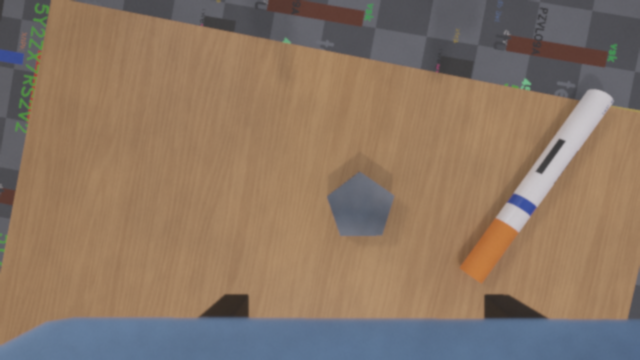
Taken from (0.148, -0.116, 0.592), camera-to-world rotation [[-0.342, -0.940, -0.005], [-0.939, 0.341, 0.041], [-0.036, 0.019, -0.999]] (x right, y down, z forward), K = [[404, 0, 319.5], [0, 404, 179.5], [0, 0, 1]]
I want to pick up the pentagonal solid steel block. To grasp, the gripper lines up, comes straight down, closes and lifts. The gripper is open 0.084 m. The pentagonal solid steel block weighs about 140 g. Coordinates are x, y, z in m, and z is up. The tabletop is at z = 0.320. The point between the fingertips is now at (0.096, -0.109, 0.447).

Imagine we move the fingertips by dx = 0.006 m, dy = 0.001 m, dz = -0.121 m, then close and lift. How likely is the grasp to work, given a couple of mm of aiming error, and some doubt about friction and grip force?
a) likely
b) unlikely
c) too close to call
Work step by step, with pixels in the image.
Open fingertips: (282, 242) and (410, 242)
Their height above the table: 0.006 m
Way in: clear.
The fingers overlap it by 0.009 m from their tips.
They meet a corner or a slope.
That's too steep for friction to hold.
Answer: b

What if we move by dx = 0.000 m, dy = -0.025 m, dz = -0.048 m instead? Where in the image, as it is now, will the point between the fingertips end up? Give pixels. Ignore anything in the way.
(407, 261)

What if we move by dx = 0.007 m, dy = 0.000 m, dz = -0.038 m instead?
(353, 270)

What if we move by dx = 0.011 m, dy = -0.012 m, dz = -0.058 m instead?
(370, 245)

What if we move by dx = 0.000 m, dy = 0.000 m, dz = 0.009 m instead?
(367, 324)
